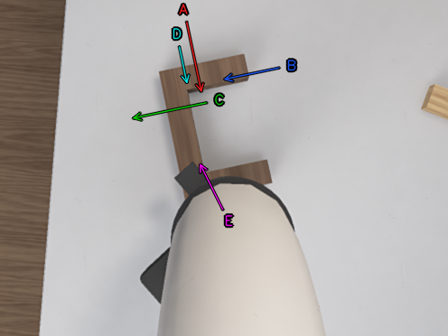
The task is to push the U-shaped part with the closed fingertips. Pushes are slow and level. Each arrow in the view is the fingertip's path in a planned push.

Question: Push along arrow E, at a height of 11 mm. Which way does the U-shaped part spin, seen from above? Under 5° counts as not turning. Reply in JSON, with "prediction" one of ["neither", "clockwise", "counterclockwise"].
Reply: {"prediction": "clockwise"}
